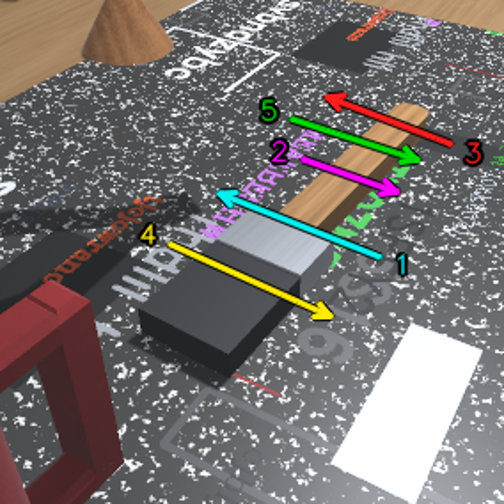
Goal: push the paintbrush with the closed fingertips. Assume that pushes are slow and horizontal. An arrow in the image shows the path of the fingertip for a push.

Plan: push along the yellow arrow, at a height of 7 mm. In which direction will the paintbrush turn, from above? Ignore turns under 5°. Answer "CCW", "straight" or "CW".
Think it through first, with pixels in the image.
The push goes from [170, 244] to [329, 316].
In the image, it goes mostly right.
The center of mass is at [303, 224].
The push's line passes below the center of mass.
Pushing right, below the center of mass, turns it counterclockwise.
Answer: CCW
